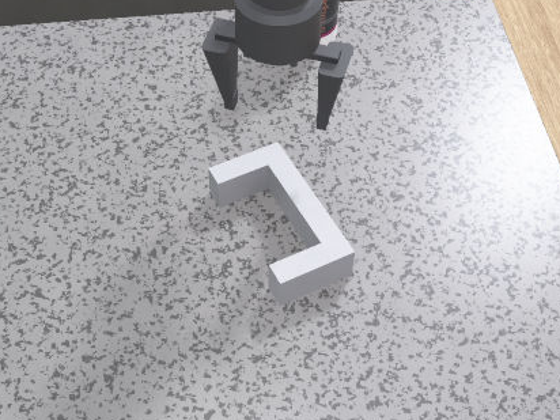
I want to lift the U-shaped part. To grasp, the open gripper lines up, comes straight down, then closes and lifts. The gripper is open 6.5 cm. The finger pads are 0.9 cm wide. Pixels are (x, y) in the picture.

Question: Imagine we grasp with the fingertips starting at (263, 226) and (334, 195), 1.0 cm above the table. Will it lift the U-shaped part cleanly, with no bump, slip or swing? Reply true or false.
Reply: true
